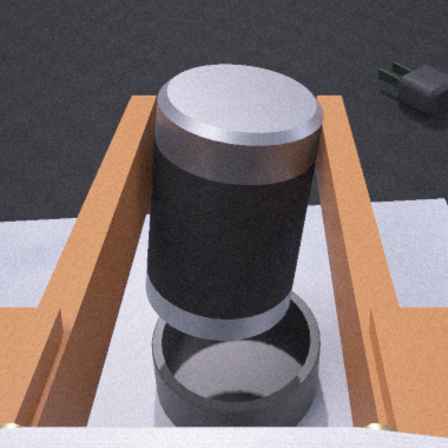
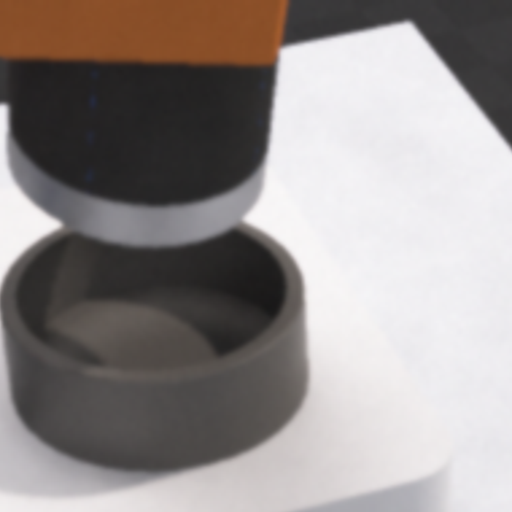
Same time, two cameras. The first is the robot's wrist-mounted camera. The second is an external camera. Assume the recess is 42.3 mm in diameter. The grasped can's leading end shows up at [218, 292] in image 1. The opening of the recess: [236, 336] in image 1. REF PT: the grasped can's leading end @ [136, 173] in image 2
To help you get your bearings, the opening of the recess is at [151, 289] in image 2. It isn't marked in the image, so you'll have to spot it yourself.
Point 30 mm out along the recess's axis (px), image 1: [233, 260]
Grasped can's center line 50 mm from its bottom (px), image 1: [238, 131]
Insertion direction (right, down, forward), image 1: [0.00, 0.83, 0.56]
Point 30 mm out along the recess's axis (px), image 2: [134, 115]
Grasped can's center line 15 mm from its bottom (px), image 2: [141, 88]
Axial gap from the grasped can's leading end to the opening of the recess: 0.0178 m
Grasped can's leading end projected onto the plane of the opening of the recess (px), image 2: [146, 273]
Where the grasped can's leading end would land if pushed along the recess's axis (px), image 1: [220, 335]
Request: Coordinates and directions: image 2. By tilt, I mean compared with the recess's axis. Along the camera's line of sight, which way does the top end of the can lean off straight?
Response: Toward the camera
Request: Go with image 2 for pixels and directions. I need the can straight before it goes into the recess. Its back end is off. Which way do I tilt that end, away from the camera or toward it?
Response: Away from the camera.
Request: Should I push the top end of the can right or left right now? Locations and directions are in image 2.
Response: Left
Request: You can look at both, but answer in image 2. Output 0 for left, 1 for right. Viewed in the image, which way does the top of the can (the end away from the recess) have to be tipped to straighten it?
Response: 0
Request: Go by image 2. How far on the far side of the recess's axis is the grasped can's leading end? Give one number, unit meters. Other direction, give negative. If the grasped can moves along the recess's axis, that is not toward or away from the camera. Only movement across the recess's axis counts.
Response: 0.0045
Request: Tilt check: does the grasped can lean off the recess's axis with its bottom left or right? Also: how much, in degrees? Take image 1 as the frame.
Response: Left, 7°
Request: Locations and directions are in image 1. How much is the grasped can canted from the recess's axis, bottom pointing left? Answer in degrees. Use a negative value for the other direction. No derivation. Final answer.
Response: 7
